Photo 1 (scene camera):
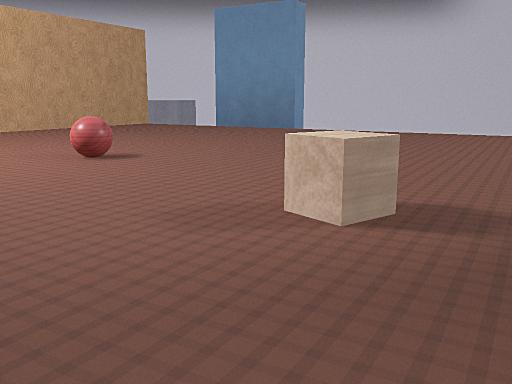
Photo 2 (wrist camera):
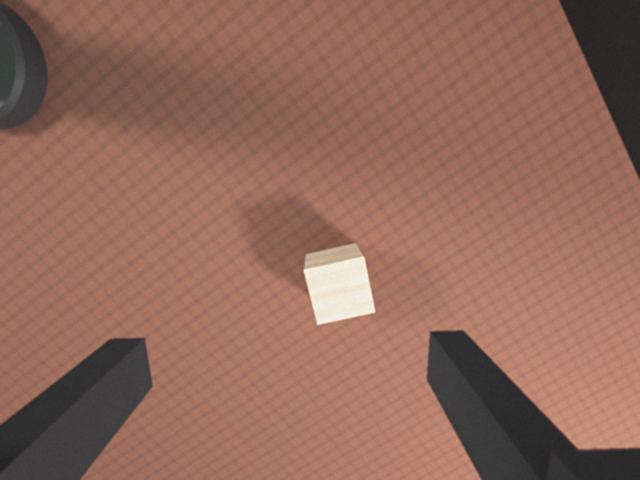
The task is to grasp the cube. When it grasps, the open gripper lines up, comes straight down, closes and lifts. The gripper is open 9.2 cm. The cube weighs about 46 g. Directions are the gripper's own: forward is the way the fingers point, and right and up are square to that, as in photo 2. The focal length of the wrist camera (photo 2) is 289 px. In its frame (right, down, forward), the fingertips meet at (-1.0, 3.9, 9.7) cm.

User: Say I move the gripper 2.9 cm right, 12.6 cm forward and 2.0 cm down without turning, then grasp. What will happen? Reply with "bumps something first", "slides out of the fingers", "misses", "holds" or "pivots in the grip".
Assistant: holds

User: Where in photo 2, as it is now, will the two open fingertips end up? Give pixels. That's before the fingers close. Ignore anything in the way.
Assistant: (282, 281) and (400, 279)

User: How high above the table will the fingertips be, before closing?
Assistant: 2.1 cm

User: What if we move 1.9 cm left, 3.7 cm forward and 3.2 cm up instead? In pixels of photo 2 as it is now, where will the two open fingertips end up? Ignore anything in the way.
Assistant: (144, 241) and (354, 237)

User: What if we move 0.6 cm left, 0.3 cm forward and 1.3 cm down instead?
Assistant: (145, 386) and (404, 379)

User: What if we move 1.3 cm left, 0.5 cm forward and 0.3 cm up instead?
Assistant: (122, 343) and (385, 337)

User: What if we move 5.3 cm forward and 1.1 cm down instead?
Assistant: (211, 314) and (387, 310)

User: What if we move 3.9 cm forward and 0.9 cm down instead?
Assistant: (200, 326) and (394, 322)

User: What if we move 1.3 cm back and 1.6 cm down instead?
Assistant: (136, 432) and (438, 424)

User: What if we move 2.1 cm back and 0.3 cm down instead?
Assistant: (110, 417) and (454, 408)

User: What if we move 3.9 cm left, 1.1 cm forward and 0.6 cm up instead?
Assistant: (59, 328) and (310, 322)
